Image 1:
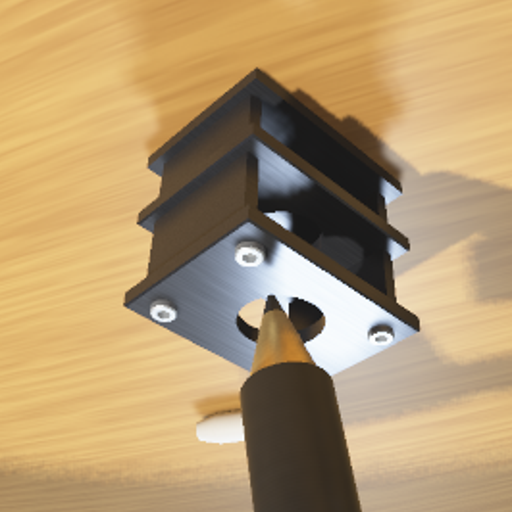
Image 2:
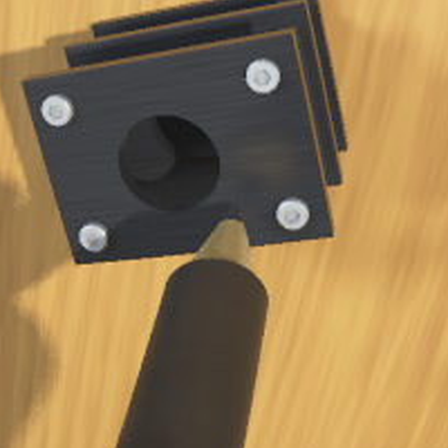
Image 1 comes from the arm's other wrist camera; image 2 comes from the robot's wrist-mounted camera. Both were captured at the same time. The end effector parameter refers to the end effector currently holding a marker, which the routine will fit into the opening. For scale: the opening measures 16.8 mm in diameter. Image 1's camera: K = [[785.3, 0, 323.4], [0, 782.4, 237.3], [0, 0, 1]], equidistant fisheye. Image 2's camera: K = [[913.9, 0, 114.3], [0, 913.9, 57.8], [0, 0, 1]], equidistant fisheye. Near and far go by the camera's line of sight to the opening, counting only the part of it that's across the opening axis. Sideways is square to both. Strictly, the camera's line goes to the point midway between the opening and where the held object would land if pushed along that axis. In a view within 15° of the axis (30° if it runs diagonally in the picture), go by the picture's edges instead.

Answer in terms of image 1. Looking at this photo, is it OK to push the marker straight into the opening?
Not yet. Tilt the marker's back end 7 degrees left and 8 degrees away from the camera, pivoting on its leading end. Shift the marker 2 mm right and 13 mm away from the camera. Then push it straight in.

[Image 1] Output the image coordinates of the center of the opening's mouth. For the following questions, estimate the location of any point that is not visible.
(280, 322)

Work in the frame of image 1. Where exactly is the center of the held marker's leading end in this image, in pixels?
(271, 297)

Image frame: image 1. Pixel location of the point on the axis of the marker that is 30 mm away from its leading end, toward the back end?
(295, 442)

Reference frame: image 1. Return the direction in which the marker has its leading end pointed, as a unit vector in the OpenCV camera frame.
[-0.16, -0.65, 0.74]

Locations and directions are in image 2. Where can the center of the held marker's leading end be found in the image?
(236, 210)

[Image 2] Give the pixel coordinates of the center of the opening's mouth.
(168, 164)

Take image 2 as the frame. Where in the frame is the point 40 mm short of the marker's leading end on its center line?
(191, 402)

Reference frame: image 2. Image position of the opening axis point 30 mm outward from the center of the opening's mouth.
(113, 253)

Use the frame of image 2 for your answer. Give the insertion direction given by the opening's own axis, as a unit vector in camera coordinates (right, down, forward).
[0.29, -0.28, 0.91]

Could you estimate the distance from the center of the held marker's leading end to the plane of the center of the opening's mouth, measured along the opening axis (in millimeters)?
4 mm

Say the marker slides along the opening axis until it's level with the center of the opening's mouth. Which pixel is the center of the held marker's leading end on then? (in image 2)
(239, 200)

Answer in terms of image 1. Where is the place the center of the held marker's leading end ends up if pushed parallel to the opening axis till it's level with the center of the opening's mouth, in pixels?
(271, 280)

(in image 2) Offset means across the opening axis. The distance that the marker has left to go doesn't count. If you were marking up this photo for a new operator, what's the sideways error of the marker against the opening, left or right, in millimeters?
Right, 13 mm

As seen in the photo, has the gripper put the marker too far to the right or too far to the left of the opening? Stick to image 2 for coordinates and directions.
It has put it too far to the right.
